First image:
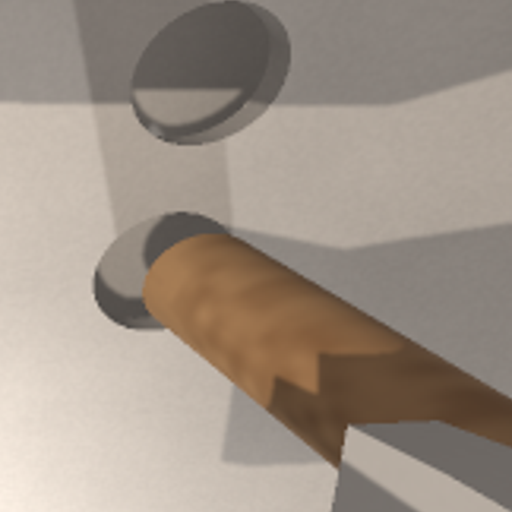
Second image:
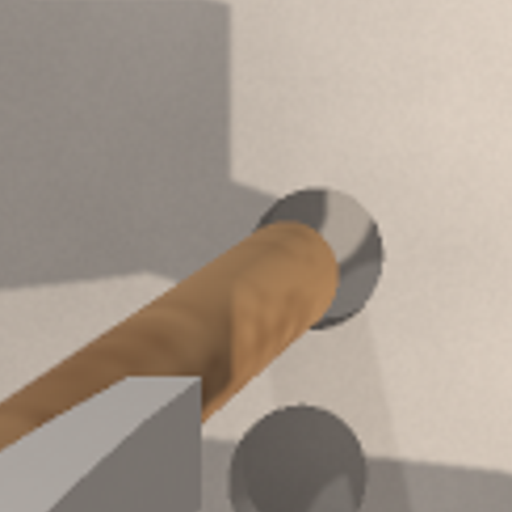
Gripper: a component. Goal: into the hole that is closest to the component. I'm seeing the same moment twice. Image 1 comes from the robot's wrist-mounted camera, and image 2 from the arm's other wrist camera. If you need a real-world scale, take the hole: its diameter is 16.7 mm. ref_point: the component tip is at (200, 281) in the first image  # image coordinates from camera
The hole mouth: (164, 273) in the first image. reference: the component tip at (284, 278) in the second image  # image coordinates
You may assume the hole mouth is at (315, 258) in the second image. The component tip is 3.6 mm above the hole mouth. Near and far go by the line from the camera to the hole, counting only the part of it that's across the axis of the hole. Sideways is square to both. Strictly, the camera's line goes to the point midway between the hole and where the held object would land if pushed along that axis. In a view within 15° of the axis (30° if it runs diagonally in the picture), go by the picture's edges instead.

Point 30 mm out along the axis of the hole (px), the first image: (393, 441)
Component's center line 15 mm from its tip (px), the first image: (305, 356)
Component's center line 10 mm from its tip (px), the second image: (230, 320)
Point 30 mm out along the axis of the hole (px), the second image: (134, 400)
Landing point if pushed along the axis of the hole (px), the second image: (301, 264)
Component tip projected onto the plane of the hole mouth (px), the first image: (179, 267)

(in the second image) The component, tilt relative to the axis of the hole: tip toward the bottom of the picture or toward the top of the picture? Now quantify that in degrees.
0.0 deg

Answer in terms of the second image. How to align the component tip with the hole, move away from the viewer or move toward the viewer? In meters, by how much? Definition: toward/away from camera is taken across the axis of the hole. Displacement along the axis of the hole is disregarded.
0.0018 m toward

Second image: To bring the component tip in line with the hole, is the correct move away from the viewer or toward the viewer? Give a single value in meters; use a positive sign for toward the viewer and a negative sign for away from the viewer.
0.0018

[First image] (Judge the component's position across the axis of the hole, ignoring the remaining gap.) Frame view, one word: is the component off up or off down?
up
